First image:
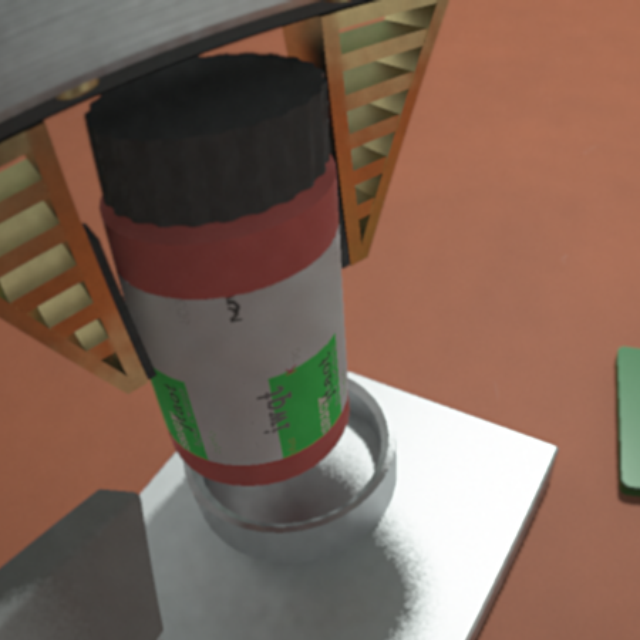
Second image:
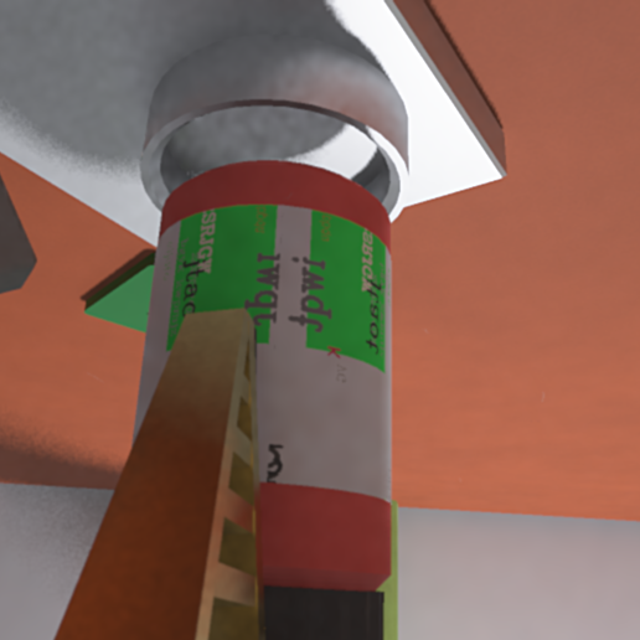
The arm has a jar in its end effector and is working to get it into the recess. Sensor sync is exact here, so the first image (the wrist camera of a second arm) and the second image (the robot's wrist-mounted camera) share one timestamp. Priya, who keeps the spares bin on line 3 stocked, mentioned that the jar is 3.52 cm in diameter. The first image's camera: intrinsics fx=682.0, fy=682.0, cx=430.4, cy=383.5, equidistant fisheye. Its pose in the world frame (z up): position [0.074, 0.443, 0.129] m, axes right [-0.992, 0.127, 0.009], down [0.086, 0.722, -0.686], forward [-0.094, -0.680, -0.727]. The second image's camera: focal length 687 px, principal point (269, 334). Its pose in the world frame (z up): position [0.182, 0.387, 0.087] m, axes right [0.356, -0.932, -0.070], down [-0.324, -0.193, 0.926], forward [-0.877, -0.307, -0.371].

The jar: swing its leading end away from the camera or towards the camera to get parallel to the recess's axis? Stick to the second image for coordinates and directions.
away
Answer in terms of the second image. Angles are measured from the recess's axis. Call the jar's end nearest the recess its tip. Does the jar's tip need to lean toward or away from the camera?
It needs to lean away from the camera.
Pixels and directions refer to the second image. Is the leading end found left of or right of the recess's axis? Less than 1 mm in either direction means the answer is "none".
none
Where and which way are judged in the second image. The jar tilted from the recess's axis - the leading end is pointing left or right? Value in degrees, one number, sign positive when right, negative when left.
-1
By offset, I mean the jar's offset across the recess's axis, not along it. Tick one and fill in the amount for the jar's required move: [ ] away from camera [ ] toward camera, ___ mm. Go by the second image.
Away from camera, 4.3 mm
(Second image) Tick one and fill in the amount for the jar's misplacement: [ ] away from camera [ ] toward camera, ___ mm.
Toward camera, 4.3 mm
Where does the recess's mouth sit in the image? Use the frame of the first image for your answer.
(287, 439)
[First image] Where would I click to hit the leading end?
(259, 419)
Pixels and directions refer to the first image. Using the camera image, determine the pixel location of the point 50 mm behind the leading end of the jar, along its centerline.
(217, 188)
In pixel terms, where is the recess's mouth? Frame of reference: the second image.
(273, 191)
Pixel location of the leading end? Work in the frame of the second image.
(276, 217)
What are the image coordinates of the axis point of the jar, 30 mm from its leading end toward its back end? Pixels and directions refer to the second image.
(264, 405)
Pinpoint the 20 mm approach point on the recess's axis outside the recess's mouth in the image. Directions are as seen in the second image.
(265, 300)
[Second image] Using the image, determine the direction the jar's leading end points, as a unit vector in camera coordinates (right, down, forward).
[0.06, -0.94, 0.33]
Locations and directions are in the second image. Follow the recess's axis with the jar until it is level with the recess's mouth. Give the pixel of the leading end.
(279, 176)
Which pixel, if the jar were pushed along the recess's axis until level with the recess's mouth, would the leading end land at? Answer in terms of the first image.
(266, 443)
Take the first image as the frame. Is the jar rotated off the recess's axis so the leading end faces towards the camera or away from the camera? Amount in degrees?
towards, 1°
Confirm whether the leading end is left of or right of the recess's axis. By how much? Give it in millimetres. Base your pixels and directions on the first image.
left, 4.3 mm
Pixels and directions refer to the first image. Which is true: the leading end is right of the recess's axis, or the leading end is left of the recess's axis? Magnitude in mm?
left, 4.3 mm
